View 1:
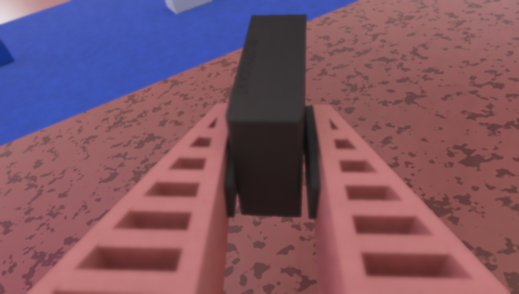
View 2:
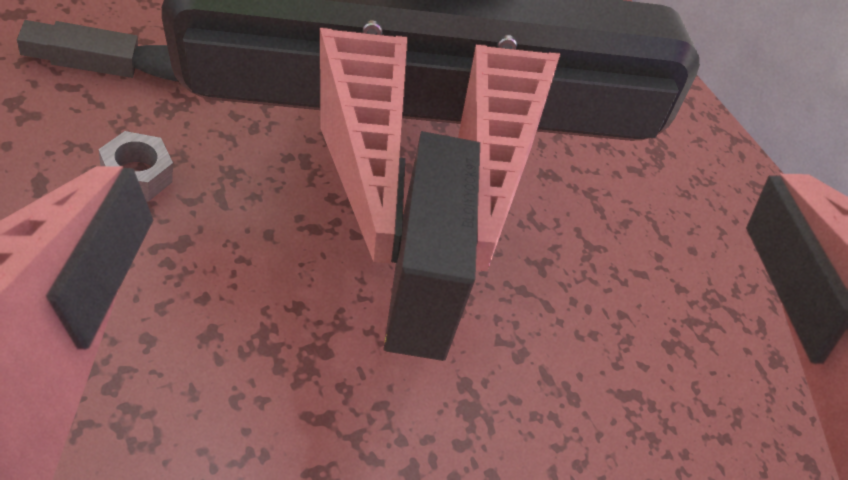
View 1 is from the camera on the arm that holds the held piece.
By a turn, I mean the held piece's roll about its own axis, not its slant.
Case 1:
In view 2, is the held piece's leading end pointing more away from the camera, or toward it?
toward
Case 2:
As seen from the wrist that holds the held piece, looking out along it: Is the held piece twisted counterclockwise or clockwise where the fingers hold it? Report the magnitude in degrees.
counterclockwise, 3°
